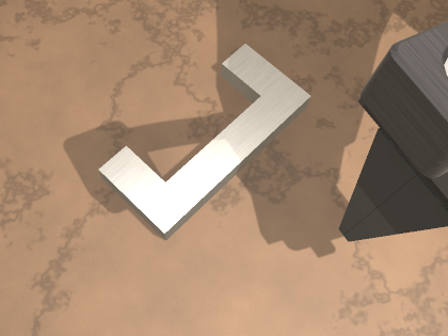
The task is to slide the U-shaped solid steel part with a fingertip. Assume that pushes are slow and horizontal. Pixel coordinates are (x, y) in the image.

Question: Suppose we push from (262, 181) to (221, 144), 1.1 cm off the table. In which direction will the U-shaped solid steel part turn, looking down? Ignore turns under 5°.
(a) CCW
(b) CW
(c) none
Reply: c
